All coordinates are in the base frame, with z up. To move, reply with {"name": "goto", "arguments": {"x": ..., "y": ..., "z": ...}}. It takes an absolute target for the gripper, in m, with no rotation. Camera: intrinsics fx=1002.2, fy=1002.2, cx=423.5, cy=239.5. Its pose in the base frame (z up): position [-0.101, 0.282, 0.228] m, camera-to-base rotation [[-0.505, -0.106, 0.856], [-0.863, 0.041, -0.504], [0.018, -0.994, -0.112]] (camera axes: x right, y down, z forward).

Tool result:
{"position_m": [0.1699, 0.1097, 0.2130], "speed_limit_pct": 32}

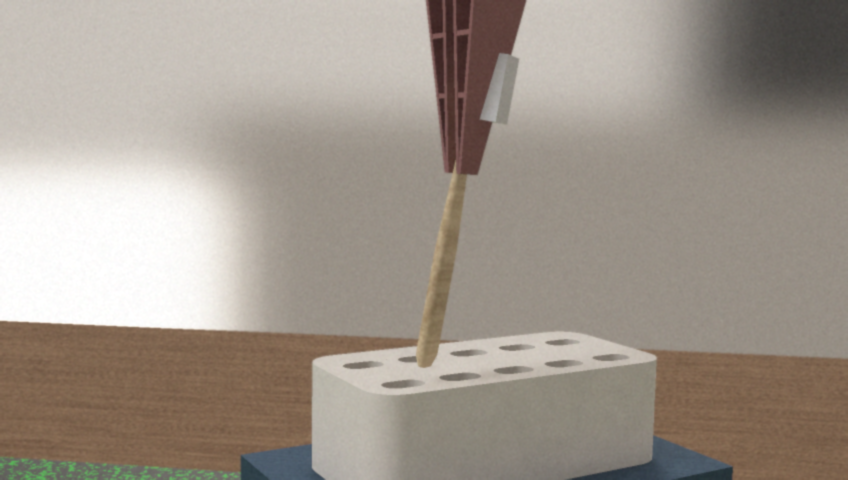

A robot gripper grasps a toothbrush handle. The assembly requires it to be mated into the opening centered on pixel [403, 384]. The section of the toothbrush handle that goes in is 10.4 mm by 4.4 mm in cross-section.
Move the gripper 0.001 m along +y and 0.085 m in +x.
{"name": "goto", "arguments": {"x": 0.2549, "y": 0.1107, "z": 0.2130}}
